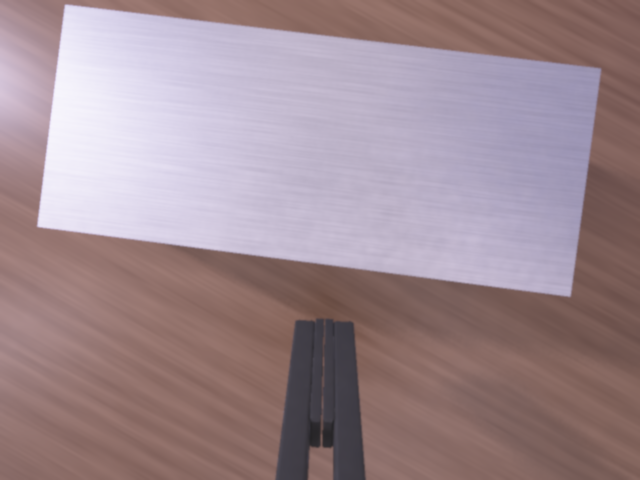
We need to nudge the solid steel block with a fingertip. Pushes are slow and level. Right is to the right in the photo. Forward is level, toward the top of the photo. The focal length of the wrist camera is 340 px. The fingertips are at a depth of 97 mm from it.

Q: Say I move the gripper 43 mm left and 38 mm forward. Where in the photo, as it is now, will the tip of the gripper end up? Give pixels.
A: (174, 197)

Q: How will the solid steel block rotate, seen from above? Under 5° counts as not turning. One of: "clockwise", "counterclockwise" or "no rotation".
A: clockwise
